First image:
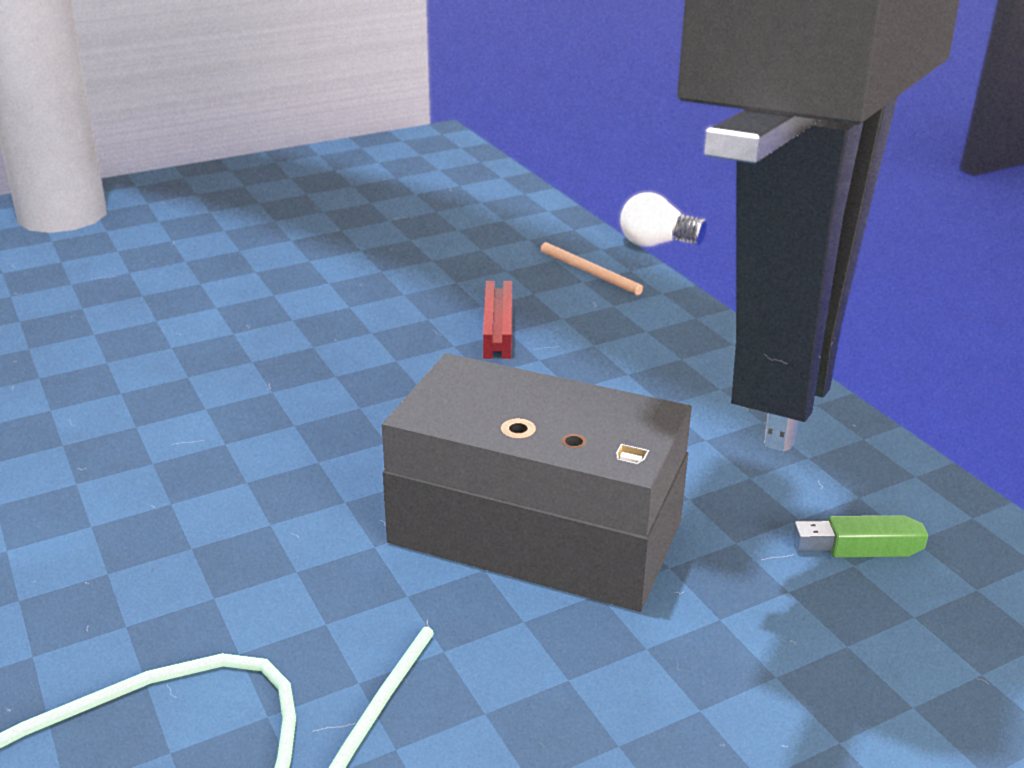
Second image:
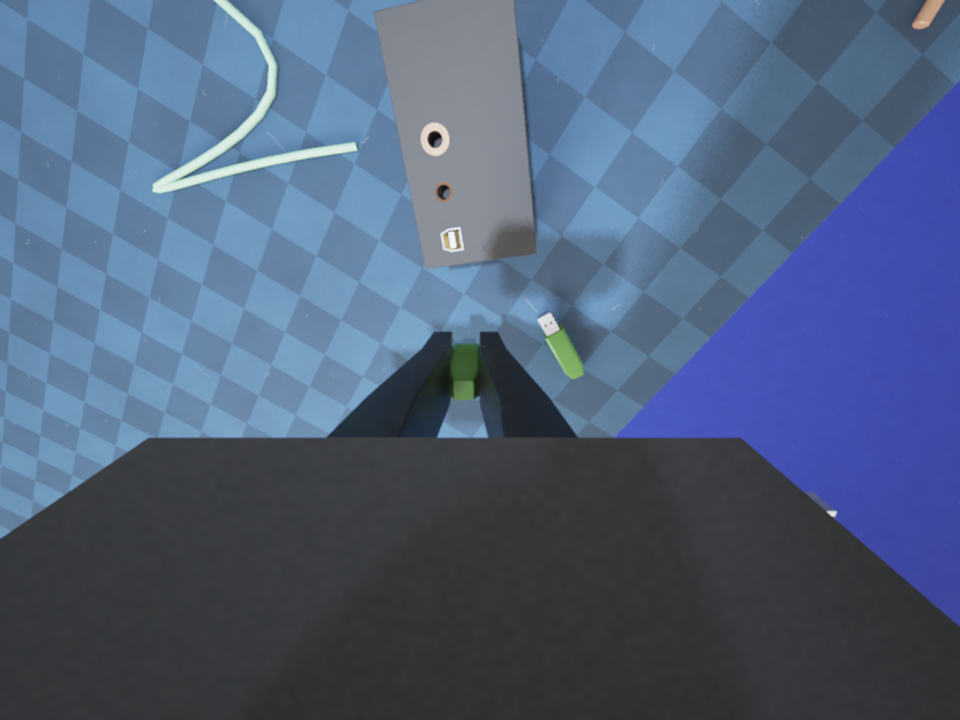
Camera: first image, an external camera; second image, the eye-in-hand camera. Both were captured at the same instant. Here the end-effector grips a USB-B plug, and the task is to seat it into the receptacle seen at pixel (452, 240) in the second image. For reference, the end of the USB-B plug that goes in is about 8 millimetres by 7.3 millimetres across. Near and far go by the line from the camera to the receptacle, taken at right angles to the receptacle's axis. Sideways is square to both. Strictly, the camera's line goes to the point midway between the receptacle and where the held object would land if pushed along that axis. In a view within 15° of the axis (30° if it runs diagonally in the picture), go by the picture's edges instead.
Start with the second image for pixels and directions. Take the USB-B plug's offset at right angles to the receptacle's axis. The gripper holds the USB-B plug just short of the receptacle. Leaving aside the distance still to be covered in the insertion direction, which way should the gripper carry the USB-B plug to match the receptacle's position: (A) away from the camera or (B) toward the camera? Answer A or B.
B
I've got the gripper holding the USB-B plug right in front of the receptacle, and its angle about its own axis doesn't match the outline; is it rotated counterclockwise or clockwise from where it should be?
It's rotated 8.4° clockwise from where it should be.
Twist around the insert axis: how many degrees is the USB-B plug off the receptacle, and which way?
8.4°, clockwise
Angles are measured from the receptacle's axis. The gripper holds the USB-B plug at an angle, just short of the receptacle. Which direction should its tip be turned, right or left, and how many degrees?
Right, 3.4 degrees
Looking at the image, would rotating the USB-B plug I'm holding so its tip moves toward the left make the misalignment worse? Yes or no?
Yes
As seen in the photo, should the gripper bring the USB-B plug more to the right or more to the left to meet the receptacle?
It should bring it more to the left.
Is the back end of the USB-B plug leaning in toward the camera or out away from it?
toward
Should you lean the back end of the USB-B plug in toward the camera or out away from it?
away
